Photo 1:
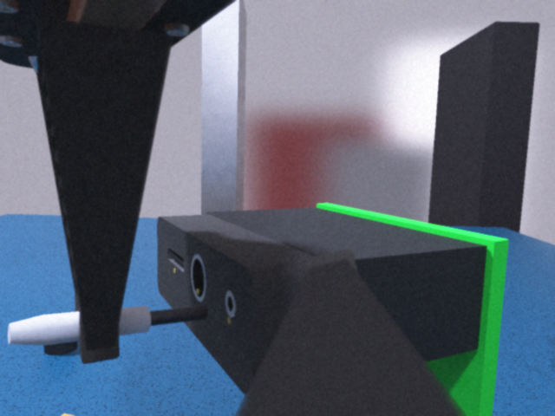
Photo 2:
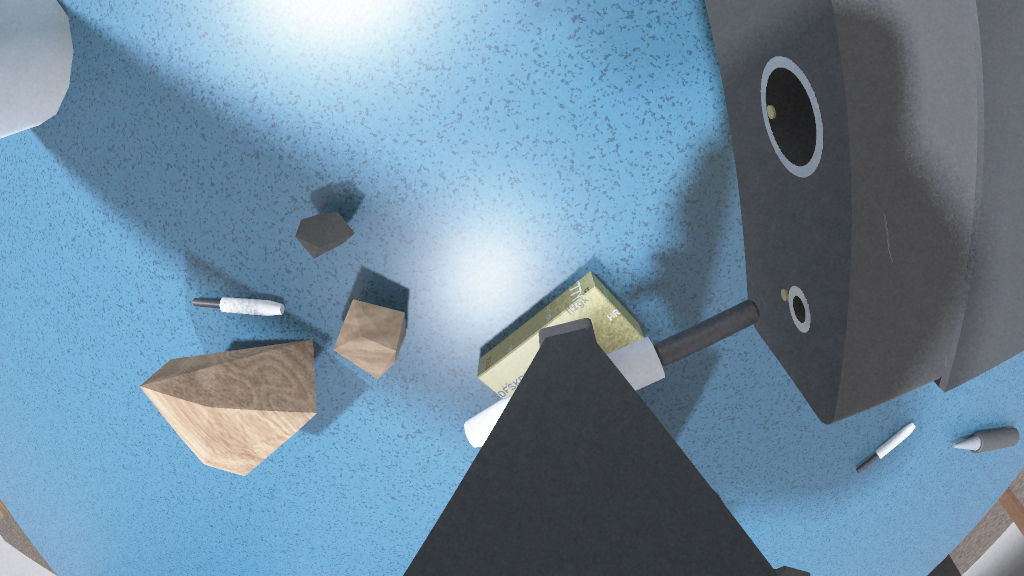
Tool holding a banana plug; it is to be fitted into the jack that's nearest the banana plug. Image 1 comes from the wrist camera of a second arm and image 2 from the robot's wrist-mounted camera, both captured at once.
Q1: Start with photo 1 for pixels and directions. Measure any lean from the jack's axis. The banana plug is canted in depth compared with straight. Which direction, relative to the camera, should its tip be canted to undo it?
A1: Toward the camera
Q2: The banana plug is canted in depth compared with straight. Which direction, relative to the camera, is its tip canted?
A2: Away from the camera
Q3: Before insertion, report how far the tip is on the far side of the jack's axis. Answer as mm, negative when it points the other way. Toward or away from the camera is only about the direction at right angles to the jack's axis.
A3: 1.7
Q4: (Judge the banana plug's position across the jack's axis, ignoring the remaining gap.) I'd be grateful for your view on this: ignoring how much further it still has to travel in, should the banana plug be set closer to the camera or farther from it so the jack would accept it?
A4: closer
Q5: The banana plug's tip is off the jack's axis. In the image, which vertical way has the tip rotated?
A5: Down
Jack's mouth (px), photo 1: (230, 304)
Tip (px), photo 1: (205, 312)
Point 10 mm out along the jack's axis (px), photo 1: (197, 308)
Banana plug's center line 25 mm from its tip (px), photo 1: (119, 321)
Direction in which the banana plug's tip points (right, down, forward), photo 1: [0.81, 0.03, 0.59]
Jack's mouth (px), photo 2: (799, 309)
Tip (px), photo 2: (755, 309)
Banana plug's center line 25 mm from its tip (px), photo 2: (615, 375)
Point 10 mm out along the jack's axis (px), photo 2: (744, 325)
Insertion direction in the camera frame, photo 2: [0.96, -0.25, -0.13]
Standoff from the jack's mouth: 7.2 mm
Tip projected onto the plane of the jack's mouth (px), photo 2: (794, 297)
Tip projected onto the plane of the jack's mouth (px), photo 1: (228, 309)
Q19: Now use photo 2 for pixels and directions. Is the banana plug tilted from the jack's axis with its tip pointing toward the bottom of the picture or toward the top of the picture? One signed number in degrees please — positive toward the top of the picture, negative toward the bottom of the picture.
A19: 9.9
